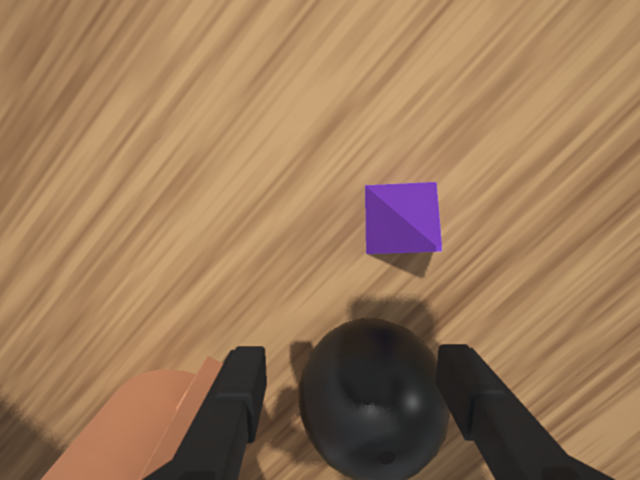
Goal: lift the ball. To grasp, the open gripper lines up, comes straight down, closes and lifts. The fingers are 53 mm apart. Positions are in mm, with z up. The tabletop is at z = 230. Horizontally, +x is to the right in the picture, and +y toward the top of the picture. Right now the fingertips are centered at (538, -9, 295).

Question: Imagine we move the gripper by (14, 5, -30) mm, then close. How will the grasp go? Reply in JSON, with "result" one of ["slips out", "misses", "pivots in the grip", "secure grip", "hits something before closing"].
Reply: {"result": "misses"}

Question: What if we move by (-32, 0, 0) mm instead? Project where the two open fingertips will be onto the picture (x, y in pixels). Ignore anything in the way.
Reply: (162, 366) and (332, 365)

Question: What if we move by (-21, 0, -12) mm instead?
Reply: (210, 345) and (363, 343)

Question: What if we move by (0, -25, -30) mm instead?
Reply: (279, 374) and (406, 373)

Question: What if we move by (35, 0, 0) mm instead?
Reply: (379, 365) and (548, 364)
